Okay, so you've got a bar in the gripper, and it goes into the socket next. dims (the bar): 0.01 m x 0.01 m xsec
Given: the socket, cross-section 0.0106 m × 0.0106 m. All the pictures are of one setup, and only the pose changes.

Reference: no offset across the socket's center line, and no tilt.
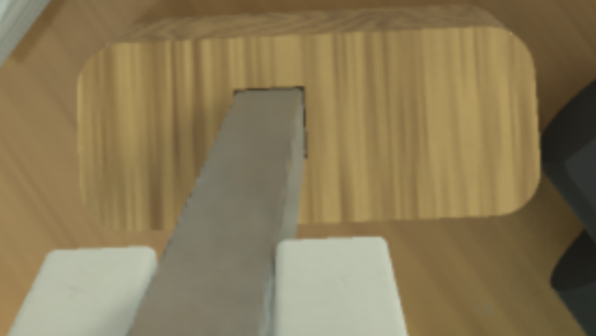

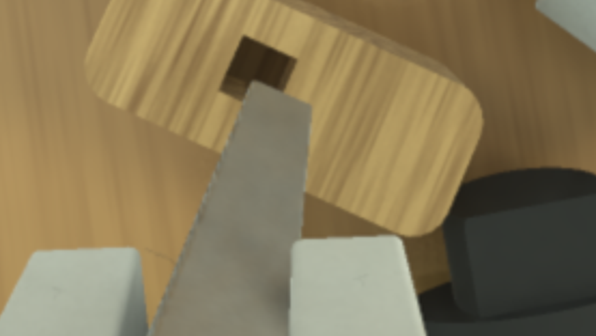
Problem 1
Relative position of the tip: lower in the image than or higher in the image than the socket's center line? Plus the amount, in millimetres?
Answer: 3 mm lower

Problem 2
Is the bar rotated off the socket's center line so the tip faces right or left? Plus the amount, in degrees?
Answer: 3 degrees right
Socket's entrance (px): (258, 75)

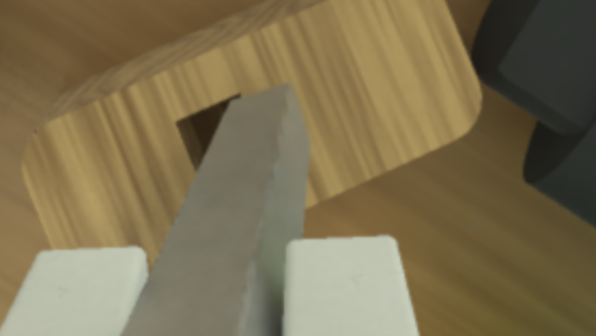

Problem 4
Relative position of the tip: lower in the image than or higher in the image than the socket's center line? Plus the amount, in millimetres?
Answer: 3 mm higher

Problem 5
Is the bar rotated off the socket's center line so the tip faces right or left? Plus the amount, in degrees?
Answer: 6 degrees right
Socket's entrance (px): (220, 139)

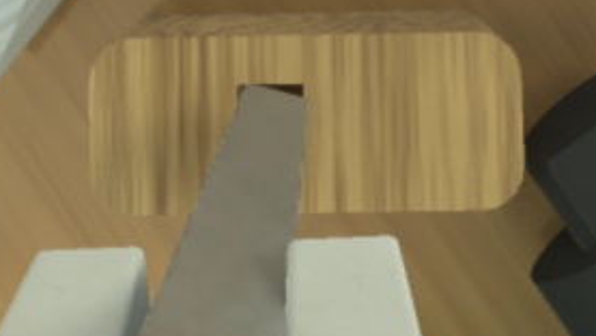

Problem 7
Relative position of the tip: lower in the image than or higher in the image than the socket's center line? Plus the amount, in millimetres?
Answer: 1 mm higher

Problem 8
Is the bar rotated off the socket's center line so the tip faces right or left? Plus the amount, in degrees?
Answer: 0 degrees
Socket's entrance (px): (270, 118)

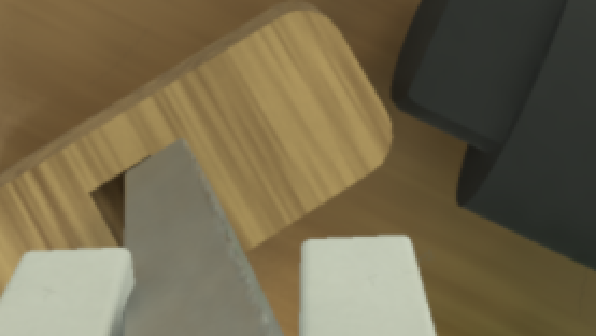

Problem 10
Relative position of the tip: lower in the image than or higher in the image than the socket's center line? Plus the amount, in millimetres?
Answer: 4 mm higher

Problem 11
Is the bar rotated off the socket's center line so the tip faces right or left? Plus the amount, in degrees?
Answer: 6 degrees left
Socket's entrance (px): (136, 204)

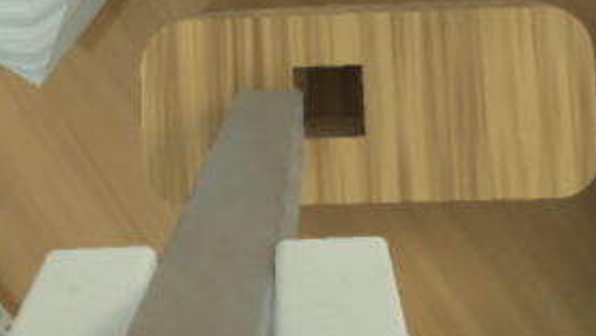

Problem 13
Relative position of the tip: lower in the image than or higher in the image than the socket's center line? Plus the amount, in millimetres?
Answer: 3 mm lower

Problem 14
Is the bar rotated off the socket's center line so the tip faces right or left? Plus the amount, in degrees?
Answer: 4 degrees left
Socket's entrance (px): (328, 101)

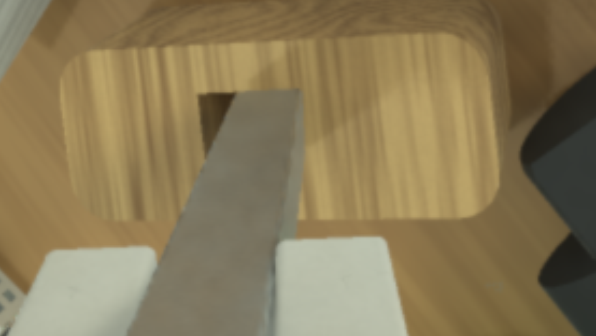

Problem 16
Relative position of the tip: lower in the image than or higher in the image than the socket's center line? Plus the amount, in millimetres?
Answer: 2 mm higher

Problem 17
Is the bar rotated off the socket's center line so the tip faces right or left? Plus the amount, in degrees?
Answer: 13 degrees left
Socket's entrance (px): (233, 126)

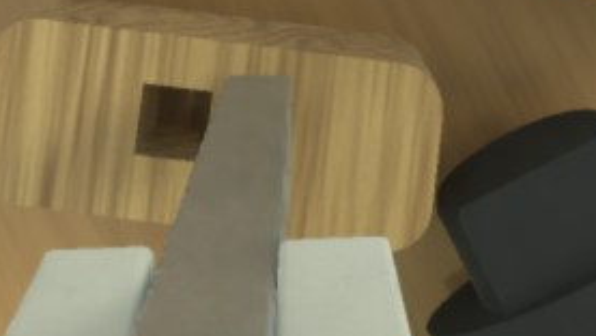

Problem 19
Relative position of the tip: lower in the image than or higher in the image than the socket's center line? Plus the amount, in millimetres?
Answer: 2 mm higher

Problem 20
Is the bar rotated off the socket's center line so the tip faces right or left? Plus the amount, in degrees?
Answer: 1 degree left
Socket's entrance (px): (173, 123)
